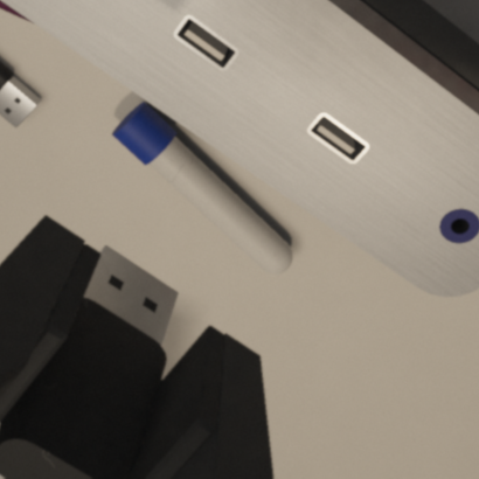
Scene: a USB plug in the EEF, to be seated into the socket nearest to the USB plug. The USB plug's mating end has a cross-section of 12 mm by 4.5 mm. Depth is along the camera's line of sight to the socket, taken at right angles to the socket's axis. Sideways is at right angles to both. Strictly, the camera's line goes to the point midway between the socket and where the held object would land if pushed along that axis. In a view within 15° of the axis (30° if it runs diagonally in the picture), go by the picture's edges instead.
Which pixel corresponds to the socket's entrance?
(206, 43)
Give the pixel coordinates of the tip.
(134, 278)
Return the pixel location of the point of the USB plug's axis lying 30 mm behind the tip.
(63, 454)
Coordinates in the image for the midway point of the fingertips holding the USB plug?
(98, 359)
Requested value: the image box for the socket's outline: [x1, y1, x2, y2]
[176, 17, 236, 68]
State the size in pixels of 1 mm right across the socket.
4.7
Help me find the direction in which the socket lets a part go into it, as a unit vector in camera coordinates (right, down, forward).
[0.07, -0.42, 0.90]
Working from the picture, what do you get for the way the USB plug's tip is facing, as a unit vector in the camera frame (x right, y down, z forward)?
[0.07, -0.42, 0.90]
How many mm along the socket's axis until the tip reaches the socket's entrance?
73.1 mm
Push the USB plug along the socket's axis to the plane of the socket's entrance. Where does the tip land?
(214, 80)
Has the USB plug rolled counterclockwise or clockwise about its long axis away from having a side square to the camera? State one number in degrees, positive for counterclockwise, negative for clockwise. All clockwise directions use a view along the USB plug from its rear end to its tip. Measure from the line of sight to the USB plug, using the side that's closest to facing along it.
-15
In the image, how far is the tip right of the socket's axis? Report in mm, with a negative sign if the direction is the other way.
4.9
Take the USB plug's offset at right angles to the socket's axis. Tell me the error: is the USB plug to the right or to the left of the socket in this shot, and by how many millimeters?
To the right, 4.9 millimeters
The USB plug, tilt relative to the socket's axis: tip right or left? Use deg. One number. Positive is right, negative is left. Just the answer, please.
0
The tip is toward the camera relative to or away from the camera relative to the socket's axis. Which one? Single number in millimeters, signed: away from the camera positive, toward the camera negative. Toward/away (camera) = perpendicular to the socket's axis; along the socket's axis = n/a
7.1
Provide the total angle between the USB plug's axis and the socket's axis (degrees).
0°
